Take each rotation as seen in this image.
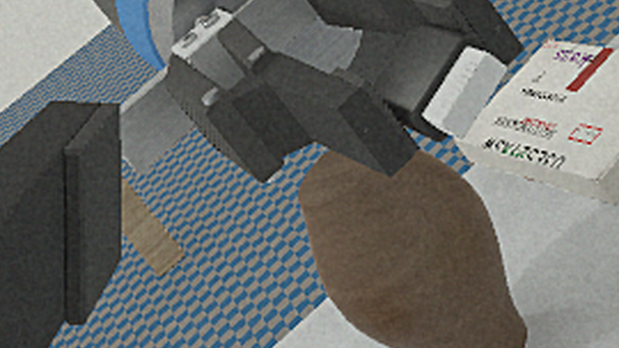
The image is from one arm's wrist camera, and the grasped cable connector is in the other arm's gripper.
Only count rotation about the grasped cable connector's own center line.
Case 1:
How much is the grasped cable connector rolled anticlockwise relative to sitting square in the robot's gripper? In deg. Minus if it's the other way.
14
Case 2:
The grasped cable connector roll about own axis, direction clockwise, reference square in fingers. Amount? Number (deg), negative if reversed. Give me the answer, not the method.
-14
